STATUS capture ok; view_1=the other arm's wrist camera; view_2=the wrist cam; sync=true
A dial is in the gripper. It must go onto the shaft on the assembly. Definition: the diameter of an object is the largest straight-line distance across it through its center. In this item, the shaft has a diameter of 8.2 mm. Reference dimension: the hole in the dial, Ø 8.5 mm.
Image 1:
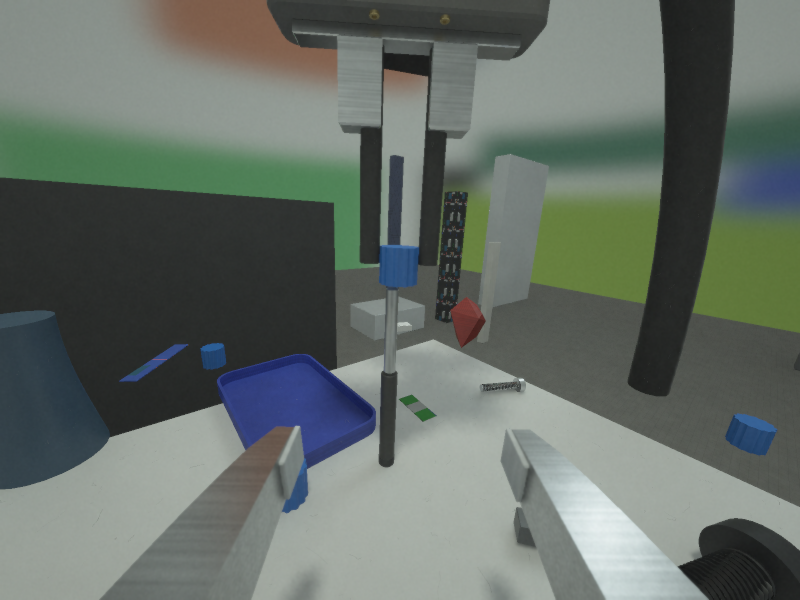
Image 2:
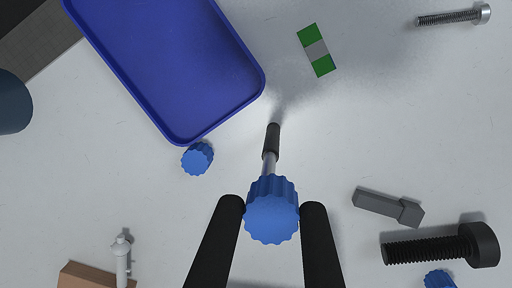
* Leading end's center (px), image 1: (398, 283)
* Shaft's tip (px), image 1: (392, 286)
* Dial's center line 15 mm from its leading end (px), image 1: (399, 259)
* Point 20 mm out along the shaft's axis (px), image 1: (393, 255)
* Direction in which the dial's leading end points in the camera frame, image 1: [-0.04, 0.96, 0.27]
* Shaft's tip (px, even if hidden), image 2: (265, 196)
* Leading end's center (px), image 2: (272, 196)
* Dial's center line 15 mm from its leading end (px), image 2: (271, 211)
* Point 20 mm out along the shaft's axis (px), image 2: (263, 216)
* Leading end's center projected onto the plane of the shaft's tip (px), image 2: (272, 194)
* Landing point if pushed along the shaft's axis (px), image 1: (397, 286)
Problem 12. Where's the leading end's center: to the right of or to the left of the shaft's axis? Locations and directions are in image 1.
Right
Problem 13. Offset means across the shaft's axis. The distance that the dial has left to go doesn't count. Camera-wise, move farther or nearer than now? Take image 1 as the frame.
Nearer
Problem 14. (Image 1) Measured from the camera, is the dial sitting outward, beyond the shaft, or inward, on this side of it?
Outward
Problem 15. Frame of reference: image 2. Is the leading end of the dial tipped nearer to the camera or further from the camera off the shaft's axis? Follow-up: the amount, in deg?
0 deg
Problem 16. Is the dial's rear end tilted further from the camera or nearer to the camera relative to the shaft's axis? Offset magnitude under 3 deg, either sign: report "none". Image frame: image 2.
none
